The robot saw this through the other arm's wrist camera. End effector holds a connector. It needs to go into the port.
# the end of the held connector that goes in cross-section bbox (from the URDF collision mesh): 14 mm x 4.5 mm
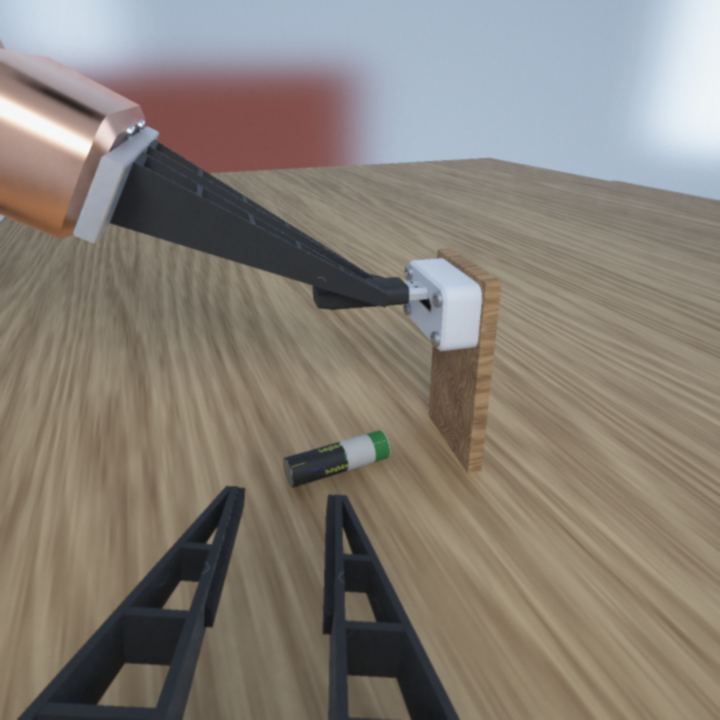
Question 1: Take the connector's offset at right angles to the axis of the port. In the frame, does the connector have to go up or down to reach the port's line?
It has to go down in the frame.
